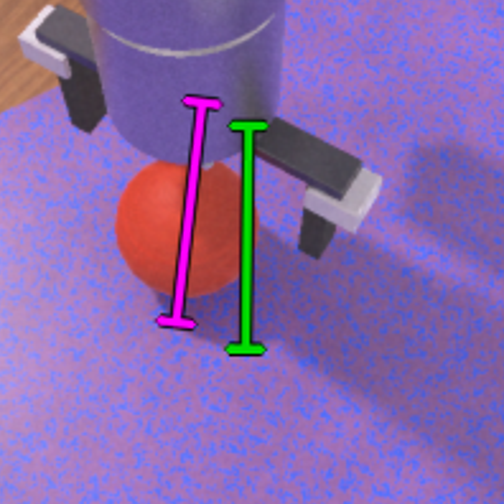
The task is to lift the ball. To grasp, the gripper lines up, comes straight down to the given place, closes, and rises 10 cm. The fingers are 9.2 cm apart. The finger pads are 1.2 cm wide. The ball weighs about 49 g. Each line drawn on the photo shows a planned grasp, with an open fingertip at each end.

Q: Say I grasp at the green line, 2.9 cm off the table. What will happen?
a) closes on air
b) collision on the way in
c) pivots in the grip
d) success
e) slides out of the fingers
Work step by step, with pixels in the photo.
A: Open fingertips: [245, 349] and [248, 125]
Way in: clear.
The fingers overlap it by 1.9 cm from their tips.
They meet a corner or a slope.
That's too steep for friction to hold.
Answer: e
